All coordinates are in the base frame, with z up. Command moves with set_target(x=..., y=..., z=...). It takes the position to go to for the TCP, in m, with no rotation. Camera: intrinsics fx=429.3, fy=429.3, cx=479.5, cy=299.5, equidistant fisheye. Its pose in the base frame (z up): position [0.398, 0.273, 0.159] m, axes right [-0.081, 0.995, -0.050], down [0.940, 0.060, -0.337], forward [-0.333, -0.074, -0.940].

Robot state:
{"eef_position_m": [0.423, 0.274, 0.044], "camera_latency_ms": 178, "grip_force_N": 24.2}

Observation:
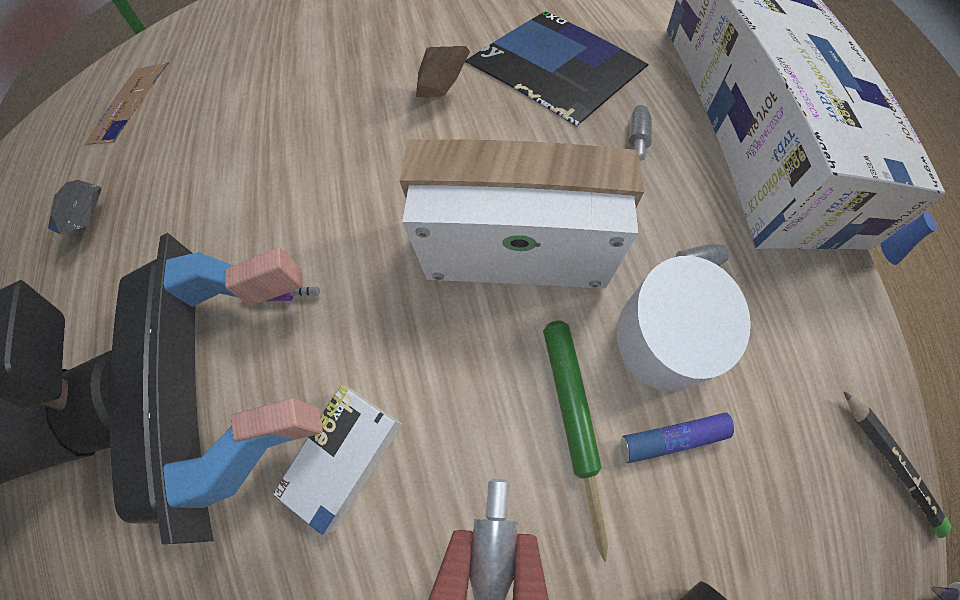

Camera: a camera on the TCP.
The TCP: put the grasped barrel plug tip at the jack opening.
set_target(x=0.351, y=0.275, z=0.037)
